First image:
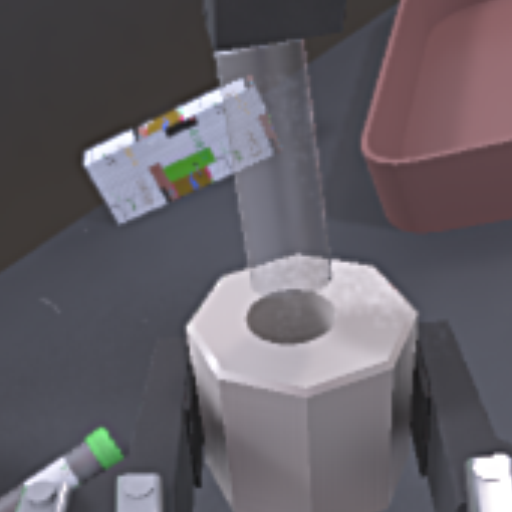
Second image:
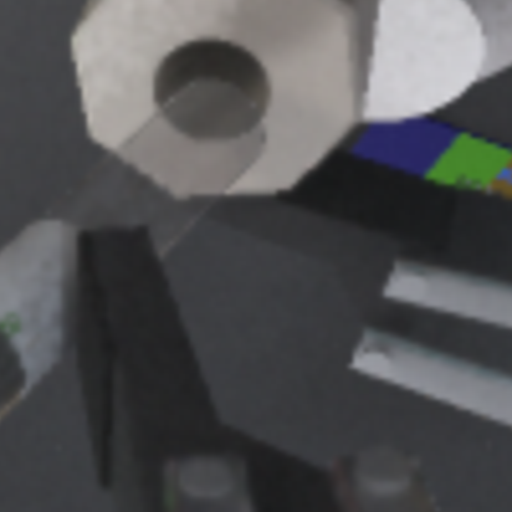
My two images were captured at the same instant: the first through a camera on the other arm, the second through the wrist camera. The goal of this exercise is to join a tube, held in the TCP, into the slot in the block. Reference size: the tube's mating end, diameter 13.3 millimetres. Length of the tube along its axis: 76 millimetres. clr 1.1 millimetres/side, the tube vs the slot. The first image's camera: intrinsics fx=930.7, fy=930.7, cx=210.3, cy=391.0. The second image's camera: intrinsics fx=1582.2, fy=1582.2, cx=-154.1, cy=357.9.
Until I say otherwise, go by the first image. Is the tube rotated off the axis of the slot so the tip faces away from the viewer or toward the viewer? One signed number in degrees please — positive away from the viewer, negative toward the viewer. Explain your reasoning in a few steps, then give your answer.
If it were straight, the tube would be seen about 54° from end-on
It's seen about 74° from end-on
Its rear end leans 74 - 54 = 20° away from the viewer, so its tip points toward the viewer
So: -20
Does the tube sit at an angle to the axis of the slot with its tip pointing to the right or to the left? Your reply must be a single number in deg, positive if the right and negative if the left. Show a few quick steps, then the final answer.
Tip at (292, 287)
30 mm back along its center line: (266, 98)
If it were straight, that would be at (283, 115)
The difference has a component of 16.9 px to the left
At about 6.8 px/mm, that's 16.9 / 6.8 = 2.5 mm
Its rear end leans asin(2.5 / 30) = 5° that way, so its tip points to the right
So: 5
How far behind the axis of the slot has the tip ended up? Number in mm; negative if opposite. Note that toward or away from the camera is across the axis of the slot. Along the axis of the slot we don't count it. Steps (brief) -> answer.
The first image: tip at (292, 287), slot at (291, 316)
The second image: tip at (221, 122), slot at (210, 91)
Let g be the gap along the axis, d the offset away from the first image's camera, and s the offset to the right in the first image
s ≈ 0.6 mm
In the first image it looks 4.7 mm out along the axis: 0.8 g + 0.61 d = 4.7
In the second image it looks 2.4 mm across the axis (right is positive): -1.0 d + 0.02 s = 2.4
Solving: g = 7.7 mm, d = -2.4 mm
So: -2.4
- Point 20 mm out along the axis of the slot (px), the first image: (285, 214)
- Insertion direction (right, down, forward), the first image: [0.10, 0.74, 0.66]
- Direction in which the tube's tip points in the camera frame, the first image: [0.17, 0.92, 0.36]
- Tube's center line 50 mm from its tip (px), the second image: (6, 327)
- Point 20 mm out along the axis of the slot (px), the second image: (187, 170)
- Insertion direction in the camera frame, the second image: [0.31, -0.62, 0.72]
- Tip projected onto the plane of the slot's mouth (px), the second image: (229, 92)
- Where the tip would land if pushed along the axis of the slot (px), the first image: (294, 324)
